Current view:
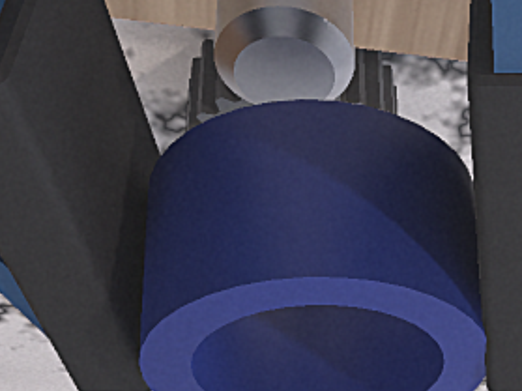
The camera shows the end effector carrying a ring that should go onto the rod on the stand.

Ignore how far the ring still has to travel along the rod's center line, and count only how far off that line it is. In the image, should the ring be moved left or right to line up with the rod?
Left
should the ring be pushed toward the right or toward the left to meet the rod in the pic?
toward the left
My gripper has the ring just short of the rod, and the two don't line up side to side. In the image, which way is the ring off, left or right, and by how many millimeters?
Right, 3 mm
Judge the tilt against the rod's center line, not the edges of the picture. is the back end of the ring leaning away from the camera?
yes
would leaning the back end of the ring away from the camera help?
no
